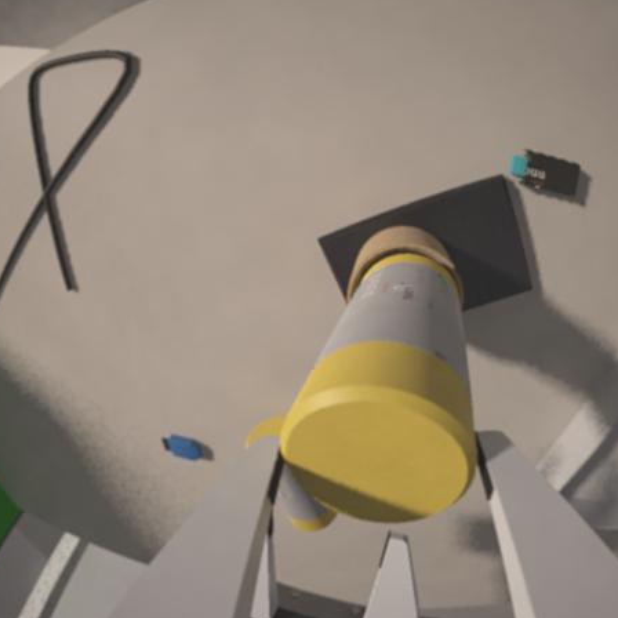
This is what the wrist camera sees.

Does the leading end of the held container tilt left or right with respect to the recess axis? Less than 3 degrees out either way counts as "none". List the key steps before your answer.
Leading end at (408, 301)
50 mm back along its center line: (396, 364)
If it were straight, that would be at (414, 365)
The difference has a component of 18.0 px left
At about 3.31 px/mm, that's 18.0 / 3.31 = 5.4 mm
Its tail end leans asin(5.4 / 50) = 6° that way, so its leading end points right
So: right

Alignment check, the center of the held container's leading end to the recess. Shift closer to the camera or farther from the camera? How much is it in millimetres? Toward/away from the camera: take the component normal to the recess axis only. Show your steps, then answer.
Leading end at (408, 301), recess at (405, 300)
Gap along the axis ≈ 2.3 mm
Pushed straight in, it lands at (408, 299)
Its miss has a component of 1.2 px closer to the camera
Scale that way ≈ 2.15 px/mm
Offset = 1.2 / 2.15 = 0.6 mm
So: farther, 0.6 mm
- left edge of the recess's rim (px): (355, 305)
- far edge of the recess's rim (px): (409, 344)
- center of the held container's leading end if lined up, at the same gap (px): (405, 302)
